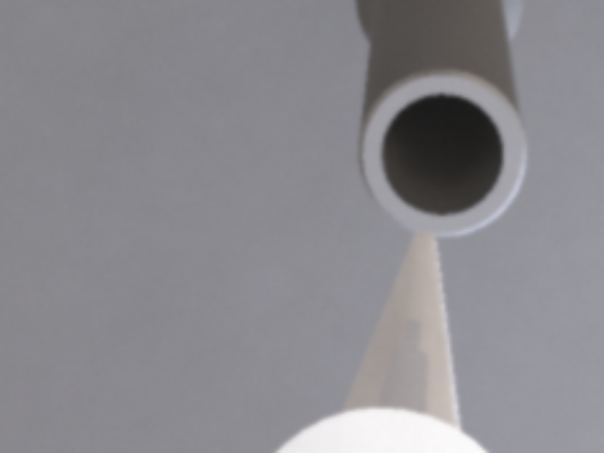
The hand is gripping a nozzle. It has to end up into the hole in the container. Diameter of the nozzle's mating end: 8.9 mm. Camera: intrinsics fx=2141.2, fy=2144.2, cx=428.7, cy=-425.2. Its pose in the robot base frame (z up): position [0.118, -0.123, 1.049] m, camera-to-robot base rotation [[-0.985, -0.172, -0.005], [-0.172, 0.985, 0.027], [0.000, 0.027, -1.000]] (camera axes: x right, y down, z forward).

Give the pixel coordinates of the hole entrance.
(442, 154)

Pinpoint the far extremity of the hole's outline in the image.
(442, 215)

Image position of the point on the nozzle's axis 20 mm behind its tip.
(411, 338)

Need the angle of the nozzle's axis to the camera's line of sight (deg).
16.7

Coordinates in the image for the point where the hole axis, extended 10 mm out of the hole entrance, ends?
(443, 193)

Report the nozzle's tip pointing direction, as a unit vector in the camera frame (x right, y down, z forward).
[0.04, 0.01, 1.00]

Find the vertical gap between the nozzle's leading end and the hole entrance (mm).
22

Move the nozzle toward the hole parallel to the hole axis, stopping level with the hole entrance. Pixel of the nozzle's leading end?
(424, 154)

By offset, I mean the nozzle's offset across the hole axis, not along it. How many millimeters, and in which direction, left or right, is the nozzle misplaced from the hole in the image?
1 mm, left

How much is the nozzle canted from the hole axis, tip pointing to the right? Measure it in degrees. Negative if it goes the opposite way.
2.1

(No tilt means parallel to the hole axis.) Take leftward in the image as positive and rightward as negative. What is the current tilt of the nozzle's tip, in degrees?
-2.1°

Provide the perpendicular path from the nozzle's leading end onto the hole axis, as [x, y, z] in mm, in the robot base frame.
[-1.4, -0.2, 0.0]

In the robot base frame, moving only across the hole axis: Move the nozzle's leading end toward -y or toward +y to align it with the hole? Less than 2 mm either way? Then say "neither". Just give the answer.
neither

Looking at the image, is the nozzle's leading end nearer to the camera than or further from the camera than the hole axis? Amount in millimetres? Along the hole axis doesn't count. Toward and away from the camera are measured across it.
0 mm

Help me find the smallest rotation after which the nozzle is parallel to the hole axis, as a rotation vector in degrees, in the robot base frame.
[-2, -2, 0]

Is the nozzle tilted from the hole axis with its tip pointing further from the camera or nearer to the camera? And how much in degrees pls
2.3° further
